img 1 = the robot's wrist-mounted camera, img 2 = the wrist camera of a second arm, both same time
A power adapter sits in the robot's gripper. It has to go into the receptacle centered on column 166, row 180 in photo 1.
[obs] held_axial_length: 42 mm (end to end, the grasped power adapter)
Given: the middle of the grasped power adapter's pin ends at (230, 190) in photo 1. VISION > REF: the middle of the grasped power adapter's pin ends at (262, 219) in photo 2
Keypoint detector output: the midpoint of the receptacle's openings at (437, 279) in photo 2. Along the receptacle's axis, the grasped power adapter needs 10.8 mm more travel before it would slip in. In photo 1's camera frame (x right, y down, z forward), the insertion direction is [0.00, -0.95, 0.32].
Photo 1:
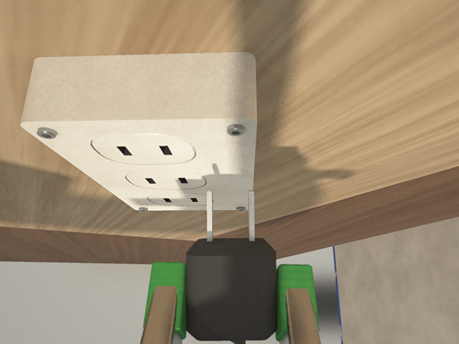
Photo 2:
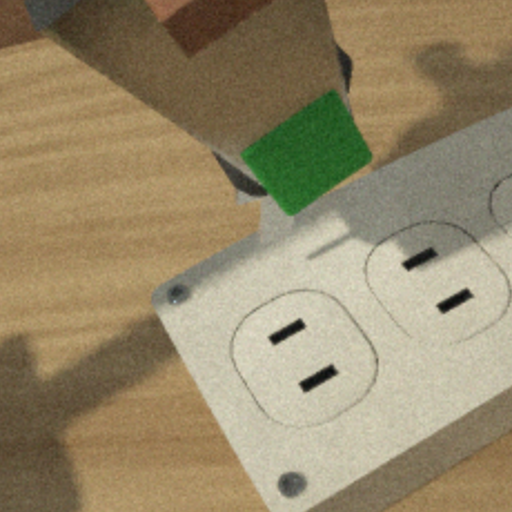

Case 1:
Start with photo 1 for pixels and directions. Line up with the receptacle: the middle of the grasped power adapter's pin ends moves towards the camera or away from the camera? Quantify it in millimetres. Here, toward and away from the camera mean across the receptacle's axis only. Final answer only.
27 mm away
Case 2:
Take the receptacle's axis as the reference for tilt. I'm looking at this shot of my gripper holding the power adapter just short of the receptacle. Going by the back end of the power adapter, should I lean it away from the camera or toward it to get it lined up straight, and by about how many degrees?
Toward the camera, 15°
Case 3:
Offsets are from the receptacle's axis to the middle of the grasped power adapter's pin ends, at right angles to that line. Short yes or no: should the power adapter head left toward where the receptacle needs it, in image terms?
Yes
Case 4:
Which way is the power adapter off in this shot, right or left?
It's off to the right.
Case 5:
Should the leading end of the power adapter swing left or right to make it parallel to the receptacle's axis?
right
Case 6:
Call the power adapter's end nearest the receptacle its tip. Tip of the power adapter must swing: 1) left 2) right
2
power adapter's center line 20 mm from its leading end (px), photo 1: (231, 255)
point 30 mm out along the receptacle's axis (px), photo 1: (161, 260)
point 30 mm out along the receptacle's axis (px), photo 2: (431, 174)
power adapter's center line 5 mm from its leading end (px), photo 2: (263, 200)
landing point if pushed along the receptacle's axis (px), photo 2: (273, 253)
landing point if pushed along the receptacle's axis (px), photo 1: (230, 157)
